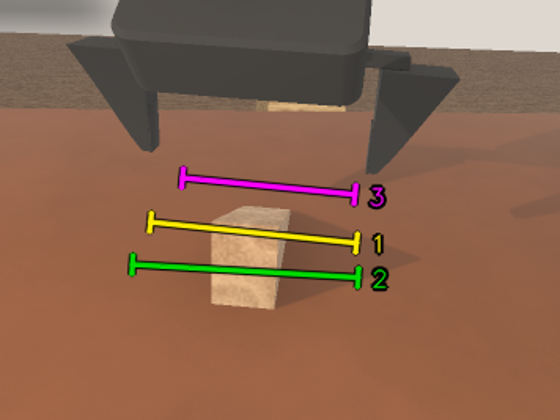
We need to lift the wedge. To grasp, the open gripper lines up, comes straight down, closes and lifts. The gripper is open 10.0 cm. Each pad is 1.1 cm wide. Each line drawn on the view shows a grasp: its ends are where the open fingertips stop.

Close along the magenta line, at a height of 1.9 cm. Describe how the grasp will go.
The fingers miss it, and close on air.
